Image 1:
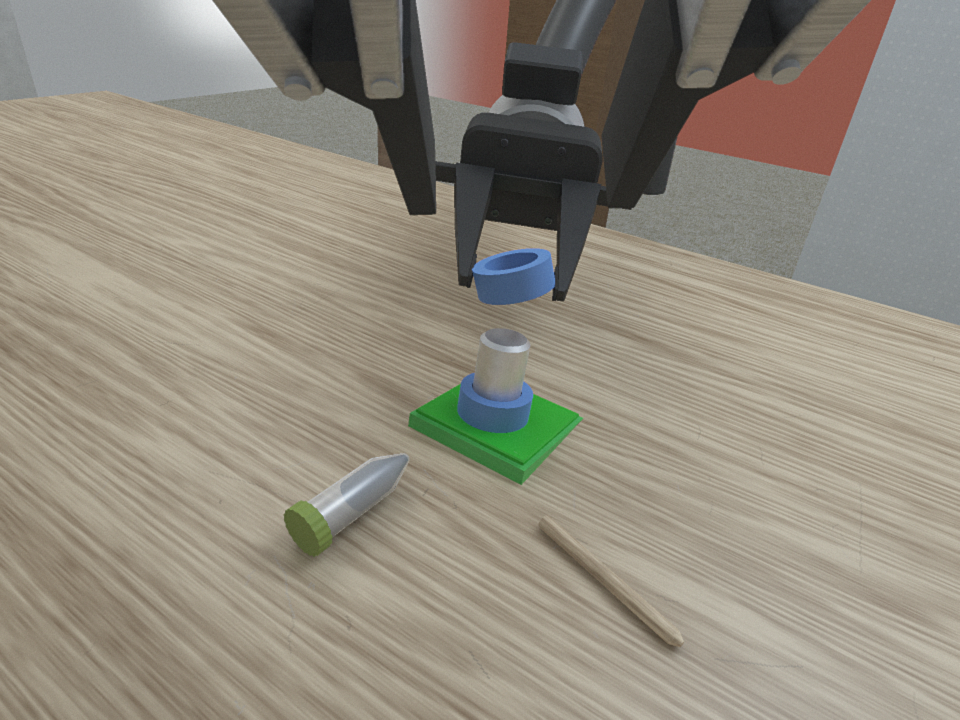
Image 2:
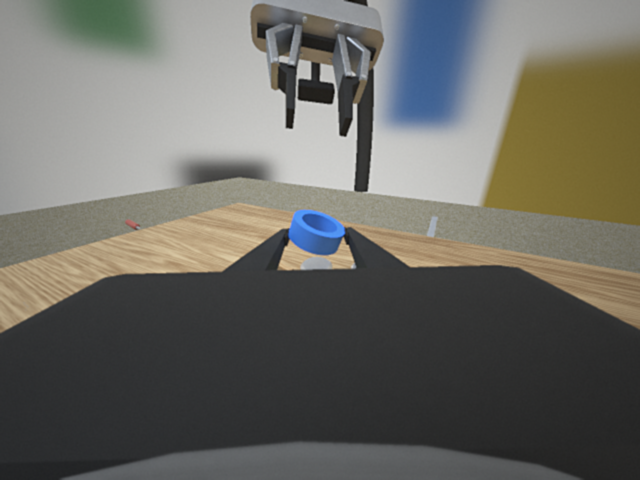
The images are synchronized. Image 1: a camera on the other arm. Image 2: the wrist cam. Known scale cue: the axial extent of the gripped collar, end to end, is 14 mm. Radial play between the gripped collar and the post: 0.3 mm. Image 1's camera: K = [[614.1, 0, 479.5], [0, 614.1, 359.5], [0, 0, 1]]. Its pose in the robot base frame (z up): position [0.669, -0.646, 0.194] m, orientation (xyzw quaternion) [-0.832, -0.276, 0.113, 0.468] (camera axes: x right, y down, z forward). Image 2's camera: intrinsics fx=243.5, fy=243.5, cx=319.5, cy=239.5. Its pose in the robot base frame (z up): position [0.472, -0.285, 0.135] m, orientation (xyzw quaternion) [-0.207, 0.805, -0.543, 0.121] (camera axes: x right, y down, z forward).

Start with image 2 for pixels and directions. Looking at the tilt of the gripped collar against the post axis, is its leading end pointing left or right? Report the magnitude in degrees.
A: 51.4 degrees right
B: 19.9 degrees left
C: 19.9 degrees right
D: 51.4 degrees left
B
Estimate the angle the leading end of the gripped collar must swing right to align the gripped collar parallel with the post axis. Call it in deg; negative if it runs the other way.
19.9
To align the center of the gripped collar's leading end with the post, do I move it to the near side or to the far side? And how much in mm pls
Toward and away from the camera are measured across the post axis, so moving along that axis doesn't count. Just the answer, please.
far side, 3.8 mm
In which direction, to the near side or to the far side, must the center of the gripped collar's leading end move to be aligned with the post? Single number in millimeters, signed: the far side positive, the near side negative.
3.8
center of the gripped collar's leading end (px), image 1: (516, 290)
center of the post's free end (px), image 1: (506, 337)
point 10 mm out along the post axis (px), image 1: (509, 317)
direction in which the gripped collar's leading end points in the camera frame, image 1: [0.21, 0.89, 0.40]
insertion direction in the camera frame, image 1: [-0.14, 0.88, 0.44]
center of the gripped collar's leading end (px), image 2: (313, 240)
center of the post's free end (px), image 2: (316, 263)
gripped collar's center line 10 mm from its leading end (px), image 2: (318, 227)
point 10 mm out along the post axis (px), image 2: (315, 252)
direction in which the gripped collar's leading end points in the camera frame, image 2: [-0.32, 0.83, 0.46]
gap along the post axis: 22.3 mm
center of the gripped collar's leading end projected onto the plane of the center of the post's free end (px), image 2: (314, 266)
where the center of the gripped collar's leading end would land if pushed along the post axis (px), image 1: (508, 334)
